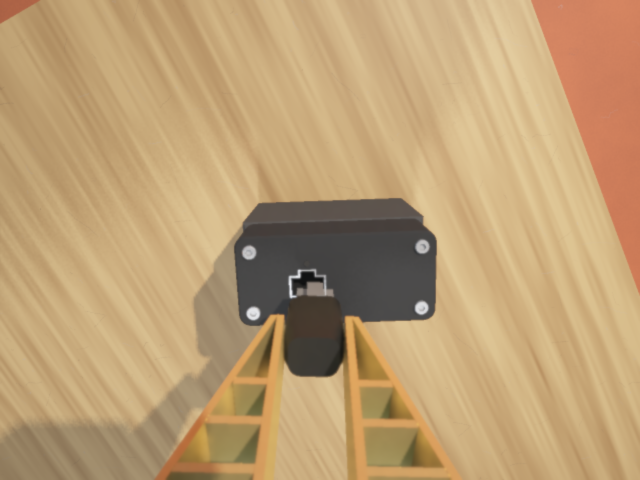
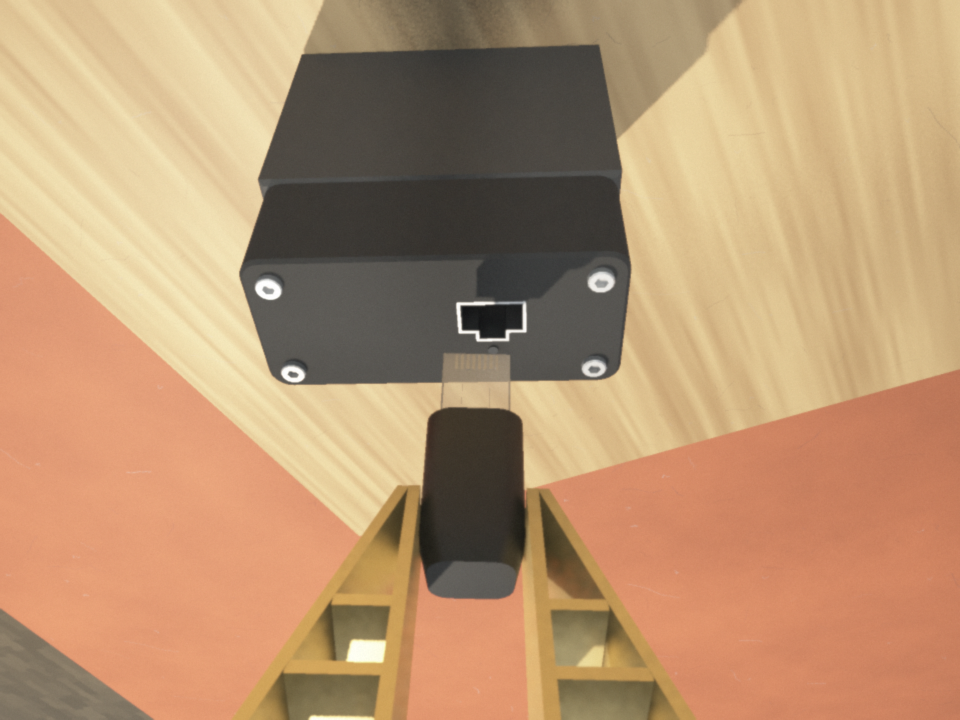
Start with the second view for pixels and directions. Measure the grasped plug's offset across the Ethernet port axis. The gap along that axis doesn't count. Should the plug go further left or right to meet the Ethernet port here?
right
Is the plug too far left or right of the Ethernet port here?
left
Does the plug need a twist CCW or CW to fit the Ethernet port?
It needs a 3° twist CCW.
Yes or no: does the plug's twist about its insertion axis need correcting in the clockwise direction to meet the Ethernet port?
No
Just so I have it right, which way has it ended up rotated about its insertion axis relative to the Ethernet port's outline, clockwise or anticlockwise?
Clockwise
